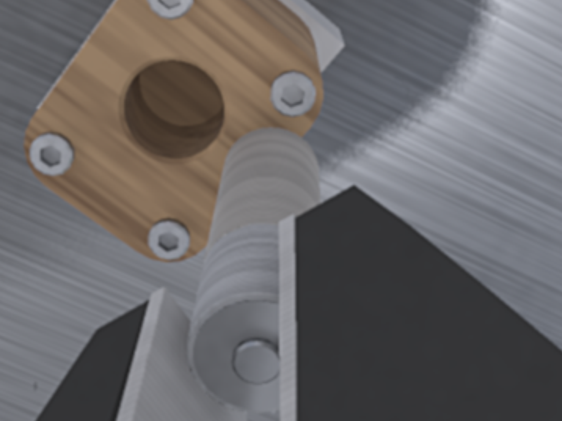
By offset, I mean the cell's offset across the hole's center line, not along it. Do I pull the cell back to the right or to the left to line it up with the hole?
left
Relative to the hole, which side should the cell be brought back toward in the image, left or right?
Left
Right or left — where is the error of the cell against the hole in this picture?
Right
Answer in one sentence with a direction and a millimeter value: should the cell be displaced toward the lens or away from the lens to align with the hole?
It should be displaced 6.1 mm toward the lens.
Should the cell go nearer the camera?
Yes
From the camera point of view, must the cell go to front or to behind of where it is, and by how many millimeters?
To front, 6.1 mm
